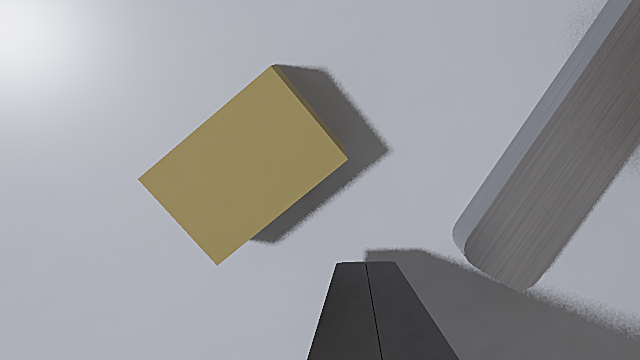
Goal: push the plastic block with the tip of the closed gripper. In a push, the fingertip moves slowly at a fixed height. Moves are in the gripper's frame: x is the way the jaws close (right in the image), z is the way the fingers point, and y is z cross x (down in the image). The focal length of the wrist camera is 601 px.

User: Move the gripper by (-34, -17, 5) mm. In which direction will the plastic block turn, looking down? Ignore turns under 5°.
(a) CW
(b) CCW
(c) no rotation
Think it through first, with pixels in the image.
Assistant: The push goes from (364, 276) to (193, 198).
In the image, it goes mostly left.
The center of mass is at (247, 160).
The push's line passes below the center of mass.
Pushing left, below the center of mass, turns it clockwise.
Answer: a

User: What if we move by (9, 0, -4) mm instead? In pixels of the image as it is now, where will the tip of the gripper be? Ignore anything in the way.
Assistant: (411, 285)

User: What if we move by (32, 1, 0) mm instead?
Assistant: (520, 273)
